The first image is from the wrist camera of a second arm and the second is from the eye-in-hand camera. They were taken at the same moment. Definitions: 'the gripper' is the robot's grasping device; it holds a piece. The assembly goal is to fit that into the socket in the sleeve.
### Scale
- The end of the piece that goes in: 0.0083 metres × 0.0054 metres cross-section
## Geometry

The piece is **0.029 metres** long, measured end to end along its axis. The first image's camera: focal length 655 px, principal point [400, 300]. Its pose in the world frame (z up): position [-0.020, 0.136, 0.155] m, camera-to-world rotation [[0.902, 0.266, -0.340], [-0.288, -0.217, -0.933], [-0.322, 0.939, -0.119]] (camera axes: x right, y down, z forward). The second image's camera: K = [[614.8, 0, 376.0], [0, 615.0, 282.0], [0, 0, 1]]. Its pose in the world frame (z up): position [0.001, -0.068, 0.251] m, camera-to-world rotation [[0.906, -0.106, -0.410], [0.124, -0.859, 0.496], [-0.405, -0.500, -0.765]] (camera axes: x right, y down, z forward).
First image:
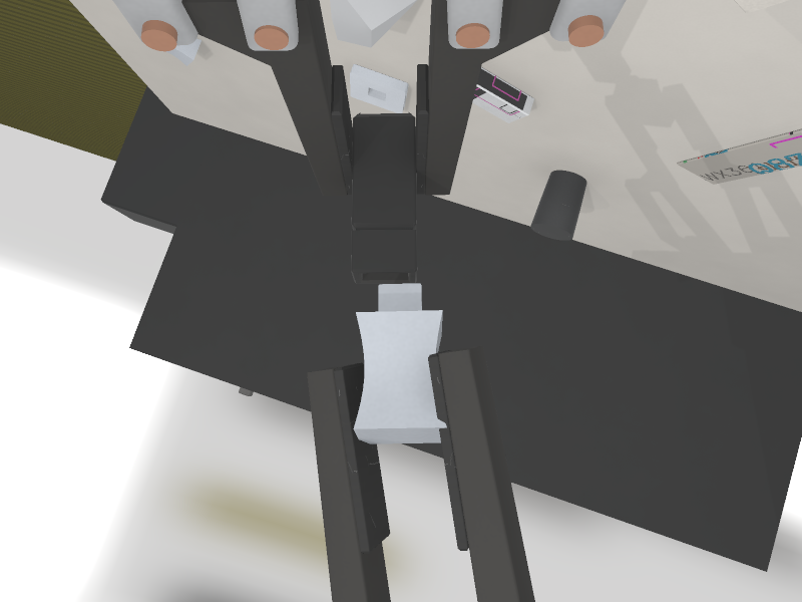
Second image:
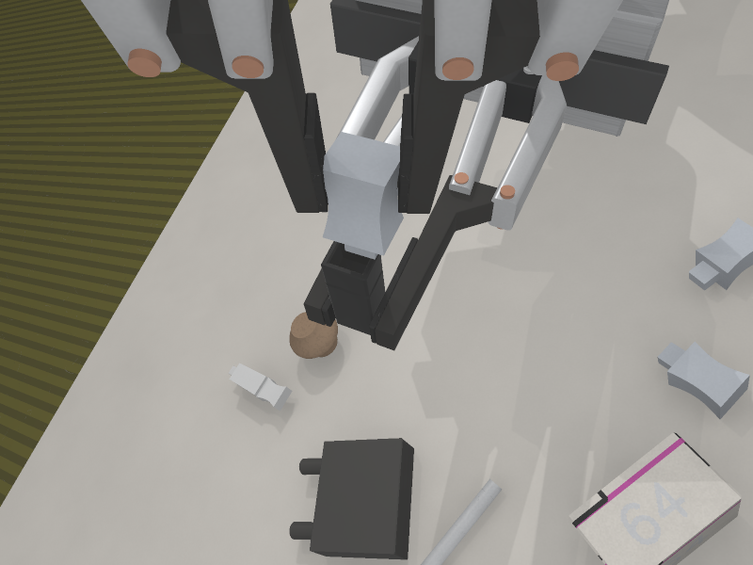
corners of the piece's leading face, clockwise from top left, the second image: [353, 237], [382, 245], [374, 259], [345, 250]
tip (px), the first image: [400, 289]
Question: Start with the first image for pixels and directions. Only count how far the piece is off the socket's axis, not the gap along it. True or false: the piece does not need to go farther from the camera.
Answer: False
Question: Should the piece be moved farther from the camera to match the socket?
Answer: Yes
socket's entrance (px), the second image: [350, 257]
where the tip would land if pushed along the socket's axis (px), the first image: [400, 275]
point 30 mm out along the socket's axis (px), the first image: [384, 430]
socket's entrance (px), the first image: [384, 278]
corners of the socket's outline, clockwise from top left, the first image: [360, 273], [408, 273], [408, 282], [362, 282]
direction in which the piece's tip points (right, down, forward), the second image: [0.00, 0.63, 0.77]
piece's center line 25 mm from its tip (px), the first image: [401, 415]
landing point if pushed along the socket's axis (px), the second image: [365, 254]
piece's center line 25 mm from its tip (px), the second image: [362, 171]
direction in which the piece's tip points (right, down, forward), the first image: [-0.01, -0.92, 0.39]
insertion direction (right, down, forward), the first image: [0.00, -0.97, 0.23]
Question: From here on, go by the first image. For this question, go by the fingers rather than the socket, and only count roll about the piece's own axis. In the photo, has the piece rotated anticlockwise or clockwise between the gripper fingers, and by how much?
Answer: It has rotated 21° clockwise between the fingers.
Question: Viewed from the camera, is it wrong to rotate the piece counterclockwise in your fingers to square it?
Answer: No
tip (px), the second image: [364, 248]
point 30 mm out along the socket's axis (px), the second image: [335, 181]
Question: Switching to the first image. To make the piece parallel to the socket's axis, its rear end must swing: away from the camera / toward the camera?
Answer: away
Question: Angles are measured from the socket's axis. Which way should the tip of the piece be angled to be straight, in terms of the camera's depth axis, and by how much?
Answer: Toward the camera, 10°
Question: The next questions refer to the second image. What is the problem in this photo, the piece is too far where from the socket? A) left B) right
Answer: B
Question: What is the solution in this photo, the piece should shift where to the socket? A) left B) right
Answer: A
